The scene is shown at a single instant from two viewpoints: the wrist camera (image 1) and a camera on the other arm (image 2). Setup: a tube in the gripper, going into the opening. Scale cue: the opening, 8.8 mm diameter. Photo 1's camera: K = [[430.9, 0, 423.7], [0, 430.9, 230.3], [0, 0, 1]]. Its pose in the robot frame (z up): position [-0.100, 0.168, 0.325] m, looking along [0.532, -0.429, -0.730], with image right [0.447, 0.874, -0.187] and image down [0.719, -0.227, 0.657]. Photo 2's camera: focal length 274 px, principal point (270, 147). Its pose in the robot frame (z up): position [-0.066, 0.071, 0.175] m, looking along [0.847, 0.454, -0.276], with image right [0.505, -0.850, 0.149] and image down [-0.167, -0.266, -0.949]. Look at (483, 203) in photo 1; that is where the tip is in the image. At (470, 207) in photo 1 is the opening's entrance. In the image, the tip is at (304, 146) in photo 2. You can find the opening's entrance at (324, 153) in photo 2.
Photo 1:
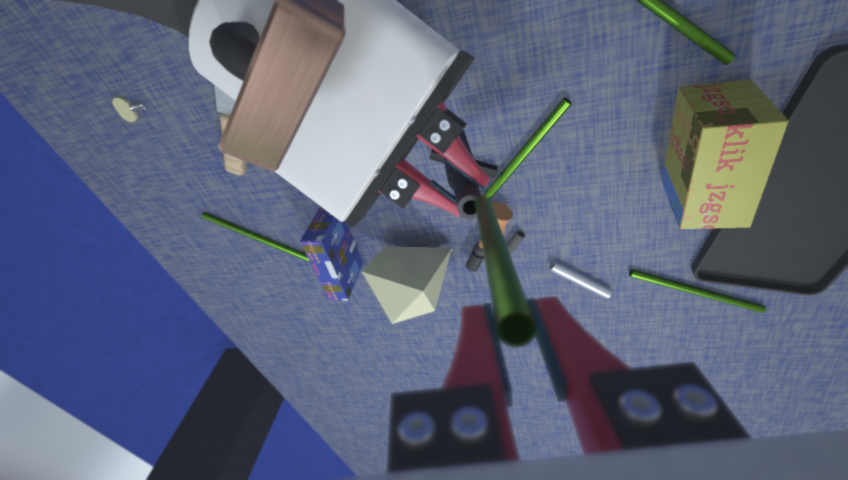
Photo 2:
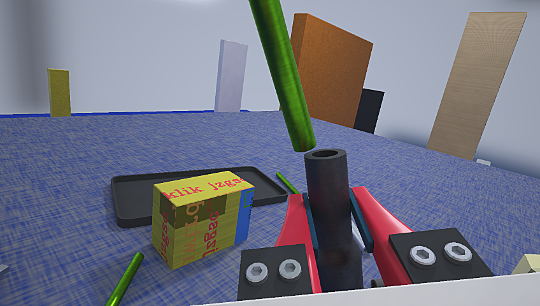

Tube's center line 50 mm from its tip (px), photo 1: (489, 228)
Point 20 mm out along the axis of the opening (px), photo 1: (475, 227)
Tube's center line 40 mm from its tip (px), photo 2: (270, 24)
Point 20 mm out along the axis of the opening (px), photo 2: (319, 93)
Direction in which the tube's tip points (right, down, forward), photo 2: [0.29, 0.86, 0.42]
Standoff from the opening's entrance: 2.8 mm
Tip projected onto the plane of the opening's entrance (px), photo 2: (305, 153)
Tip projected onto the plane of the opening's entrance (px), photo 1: (482, 201)
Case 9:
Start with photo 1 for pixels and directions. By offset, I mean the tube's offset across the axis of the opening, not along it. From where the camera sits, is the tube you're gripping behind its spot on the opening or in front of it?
In front
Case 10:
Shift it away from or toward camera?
Away
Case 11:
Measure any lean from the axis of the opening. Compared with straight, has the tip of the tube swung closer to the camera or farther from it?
farther
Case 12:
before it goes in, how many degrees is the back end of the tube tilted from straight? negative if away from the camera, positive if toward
+16.9°
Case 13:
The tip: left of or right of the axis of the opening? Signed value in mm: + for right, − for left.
6.5
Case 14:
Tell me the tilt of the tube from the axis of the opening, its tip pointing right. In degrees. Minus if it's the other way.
1.0
